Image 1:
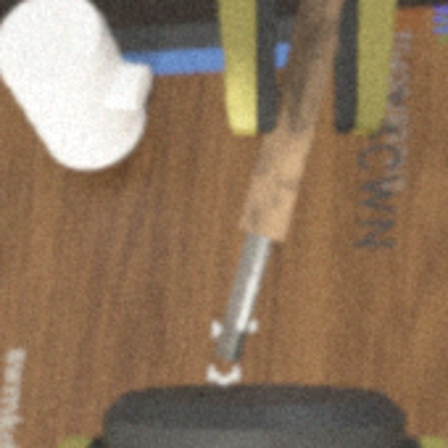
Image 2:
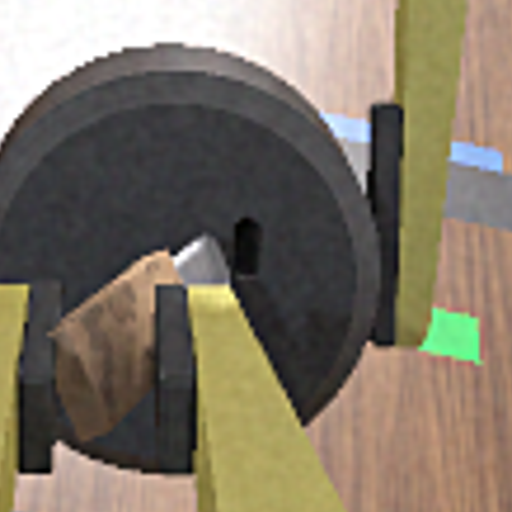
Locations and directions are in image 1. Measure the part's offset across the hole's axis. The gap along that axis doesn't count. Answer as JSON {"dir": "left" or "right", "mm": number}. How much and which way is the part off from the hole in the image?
{"dir": "right", "mm": 2.8}
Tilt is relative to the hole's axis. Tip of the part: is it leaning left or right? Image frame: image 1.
Left.
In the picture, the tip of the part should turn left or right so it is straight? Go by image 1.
right
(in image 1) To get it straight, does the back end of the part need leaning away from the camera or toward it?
Away from the camera
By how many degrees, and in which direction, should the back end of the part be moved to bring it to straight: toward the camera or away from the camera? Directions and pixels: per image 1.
3.7°, away from the camera
